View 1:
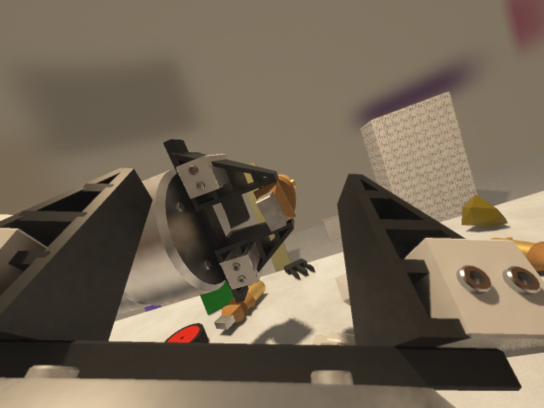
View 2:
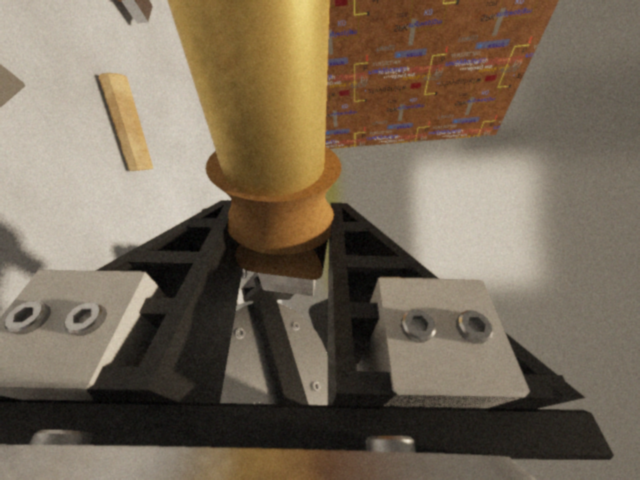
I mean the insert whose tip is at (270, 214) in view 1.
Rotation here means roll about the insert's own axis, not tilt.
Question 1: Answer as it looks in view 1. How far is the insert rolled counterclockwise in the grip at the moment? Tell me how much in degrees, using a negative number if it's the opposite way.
+7
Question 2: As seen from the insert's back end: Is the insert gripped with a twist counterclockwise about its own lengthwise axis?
no
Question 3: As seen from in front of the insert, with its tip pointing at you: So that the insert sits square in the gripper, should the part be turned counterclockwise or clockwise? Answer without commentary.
clockwise
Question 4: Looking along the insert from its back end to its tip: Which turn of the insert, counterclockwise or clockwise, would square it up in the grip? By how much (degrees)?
7 degrees counterclockwise
